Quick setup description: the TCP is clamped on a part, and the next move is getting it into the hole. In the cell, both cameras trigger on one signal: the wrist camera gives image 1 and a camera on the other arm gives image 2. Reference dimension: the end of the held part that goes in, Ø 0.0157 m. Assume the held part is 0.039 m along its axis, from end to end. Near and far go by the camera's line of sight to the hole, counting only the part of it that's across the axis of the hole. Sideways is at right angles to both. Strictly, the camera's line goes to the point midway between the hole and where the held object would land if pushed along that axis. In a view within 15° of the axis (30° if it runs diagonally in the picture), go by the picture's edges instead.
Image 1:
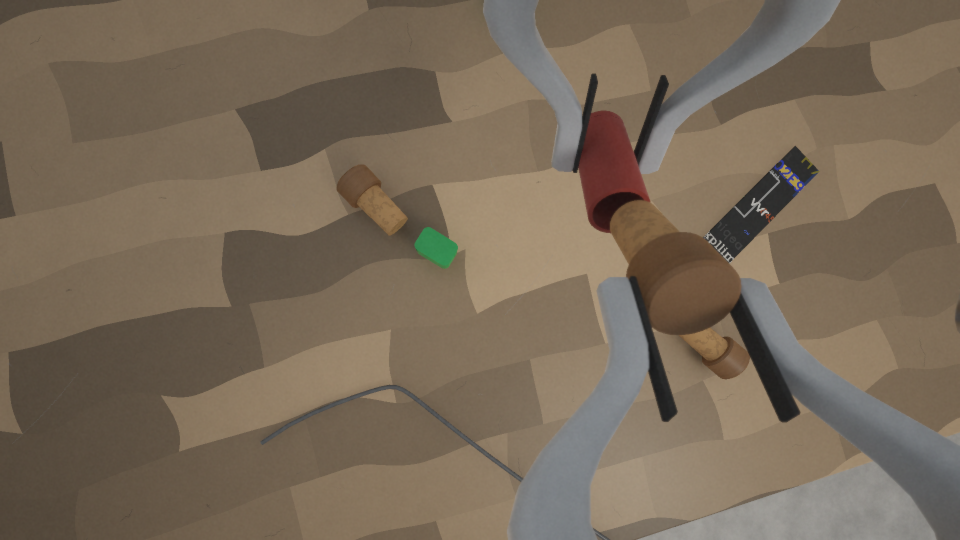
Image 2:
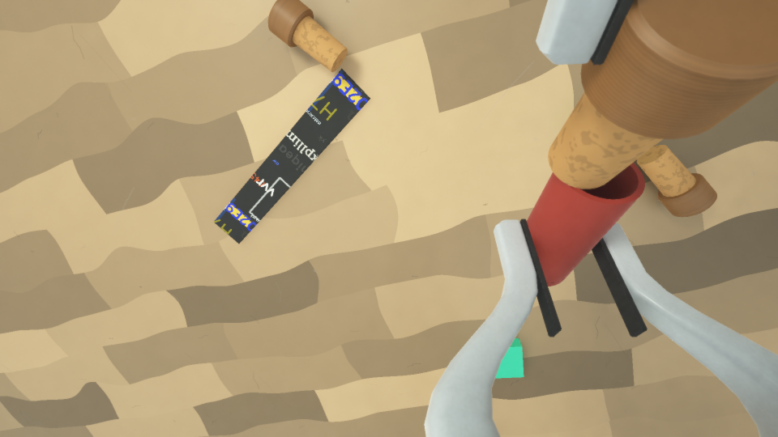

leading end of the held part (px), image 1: (634, 222)
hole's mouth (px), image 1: (618, 211)
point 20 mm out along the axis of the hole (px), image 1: (632, 261)
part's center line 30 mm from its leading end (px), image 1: (676, 279)
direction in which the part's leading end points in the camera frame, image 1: [-0.04, -0.56, 0.83]
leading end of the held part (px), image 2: (581, 159)
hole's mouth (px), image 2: (600, 172)
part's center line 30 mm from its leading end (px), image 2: (673, 58)
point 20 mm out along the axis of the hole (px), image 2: (653, 97)
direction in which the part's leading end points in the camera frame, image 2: [0.09, 0.33, 0.94]
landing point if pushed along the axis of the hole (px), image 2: (577, 166)
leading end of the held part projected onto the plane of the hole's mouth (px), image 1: (632, 217)

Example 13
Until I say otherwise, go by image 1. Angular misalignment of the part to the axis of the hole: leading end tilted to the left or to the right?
left

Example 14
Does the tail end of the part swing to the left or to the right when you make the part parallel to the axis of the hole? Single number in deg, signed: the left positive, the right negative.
+10.7

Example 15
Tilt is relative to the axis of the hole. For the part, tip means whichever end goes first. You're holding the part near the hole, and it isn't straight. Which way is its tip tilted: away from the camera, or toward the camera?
away

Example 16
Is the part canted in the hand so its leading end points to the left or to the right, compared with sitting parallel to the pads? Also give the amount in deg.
left, 2.0 degrees

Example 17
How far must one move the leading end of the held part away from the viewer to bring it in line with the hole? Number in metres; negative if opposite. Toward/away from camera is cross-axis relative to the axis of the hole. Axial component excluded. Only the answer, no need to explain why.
-0.0038

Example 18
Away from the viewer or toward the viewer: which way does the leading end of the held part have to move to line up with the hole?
toward
